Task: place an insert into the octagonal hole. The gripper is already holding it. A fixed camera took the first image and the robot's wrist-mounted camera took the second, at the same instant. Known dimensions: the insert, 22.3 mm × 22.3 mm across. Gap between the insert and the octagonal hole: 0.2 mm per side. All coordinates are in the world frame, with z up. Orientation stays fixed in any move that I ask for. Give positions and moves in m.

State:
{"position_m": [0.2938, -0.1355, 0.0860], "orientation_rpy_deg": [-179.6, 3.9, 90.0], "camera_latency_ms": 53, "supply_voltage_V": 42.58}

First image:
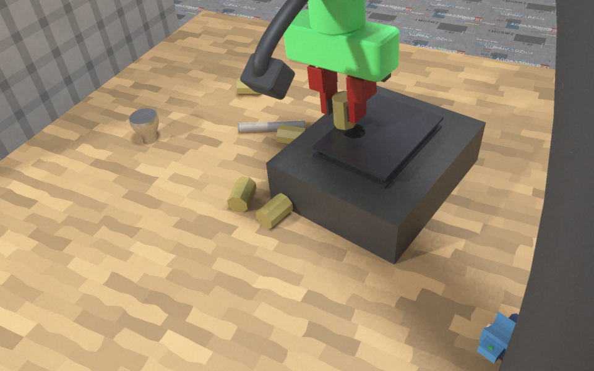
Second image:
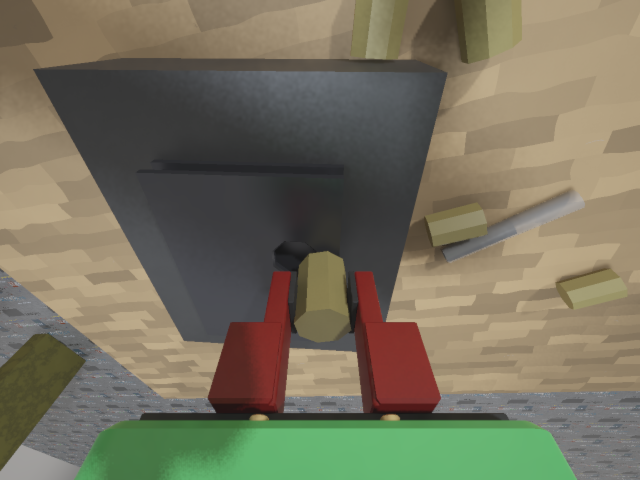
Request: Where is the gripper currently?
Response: [0.2938, -0.1355, 0.0860]

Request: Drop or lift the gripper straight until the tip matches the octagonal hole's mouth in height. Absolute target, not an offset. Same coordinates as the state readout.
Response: [0.2938, -0.1355, 0.0834]
